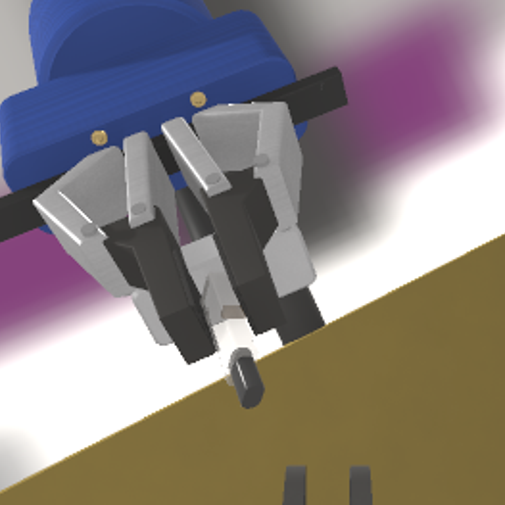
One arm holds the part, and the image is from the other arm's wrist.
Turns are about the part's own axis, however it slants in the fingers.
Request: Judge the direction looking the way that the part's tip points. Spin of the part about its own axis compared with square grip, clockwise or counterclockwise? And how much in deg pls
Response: counterclockwise, 31.0 deg
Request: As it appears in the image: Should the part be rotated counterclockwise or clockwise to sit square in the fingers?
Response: counterclockwise
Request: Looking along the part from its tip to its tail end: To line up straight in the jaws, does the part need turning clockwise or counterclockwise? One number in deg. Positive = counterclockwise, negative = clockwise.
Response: +31.0
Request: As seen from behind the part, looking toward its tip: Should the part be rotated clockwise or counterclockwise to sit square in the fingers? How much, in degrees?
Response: clockwise, 31.0 deg
